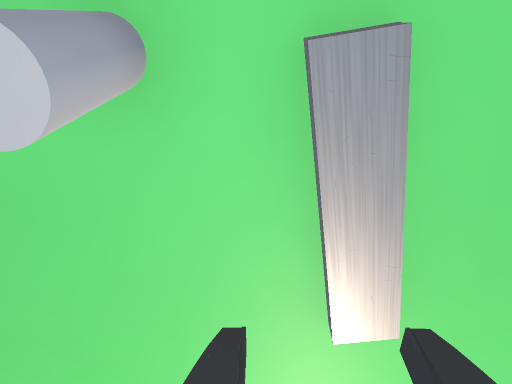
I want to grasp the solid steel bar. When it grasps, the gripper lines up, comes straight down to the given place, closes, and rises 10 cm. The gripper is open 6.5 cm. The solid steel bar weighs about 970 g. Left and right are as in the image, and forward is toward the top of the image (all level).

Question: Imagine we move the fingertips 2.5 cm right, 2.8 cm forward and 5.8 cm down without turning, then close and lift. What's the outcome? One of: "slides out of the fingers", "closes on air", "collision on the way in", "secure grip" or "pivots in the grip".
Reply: secure grip

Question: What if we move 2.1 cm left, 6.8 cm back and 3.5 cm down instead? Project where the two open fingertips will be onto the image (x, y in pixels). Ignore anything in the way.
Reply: (215, 369) and (324, 370)

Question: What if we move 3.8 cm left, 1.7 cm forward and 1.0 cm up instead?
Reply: (143, 326) and (316, 327)

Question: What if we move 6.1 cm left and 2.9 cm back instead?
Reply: (114, 380) and (255, 381)

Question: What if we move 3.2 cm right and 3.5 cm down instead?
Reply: (312, 281) and (440, 281)

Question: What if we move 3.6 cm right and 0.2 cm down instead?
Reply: (330, 335) and (486, 336)

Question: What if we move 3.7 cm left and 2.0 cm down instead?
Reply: (170, 302) and (308, 302)

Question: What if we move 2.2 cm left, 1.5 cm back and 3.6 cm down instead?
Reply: (209, 301) and (331, 302)

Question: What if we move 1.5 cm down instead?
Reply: (247, 309) and (389, 310)
